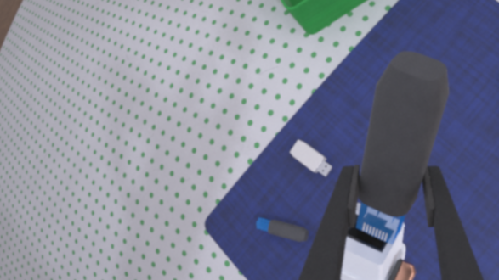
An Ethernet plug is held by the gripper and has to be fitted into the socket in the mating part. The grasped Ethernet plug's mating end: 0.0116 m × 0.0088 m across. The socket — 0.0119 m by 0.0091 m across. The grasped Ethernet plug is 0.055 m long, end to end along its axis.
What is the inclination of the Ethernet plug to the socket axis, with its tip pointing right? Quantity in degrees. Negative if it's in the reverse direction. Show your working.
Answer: Tip at (378, 229)
50 mm back along its center line: (414, 85)
If it were straight, that would be at (381, 103)
The difference has a component of 34.1 px right
At about 4.82 px/mm, that's 34.1 / 4.82 = 7.1 mm
Its back end leans asin(7.1 / 50) = 8° that way, so its tip points left
=> -8
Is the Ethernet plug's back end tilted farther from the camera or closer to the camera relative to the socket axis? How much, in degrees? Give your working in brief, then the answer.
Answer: If it were straight, the Ethernet plug would be seen about 30° from end-on
It's seen about 39° from end-on
Its back end leans 39 - 30 = 9° farther from the camera, so its tip points closer to the camera
=> 9° farther
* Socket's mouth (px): (368, 232)
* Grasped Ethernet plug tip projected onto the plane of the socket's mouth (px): (378, 234)
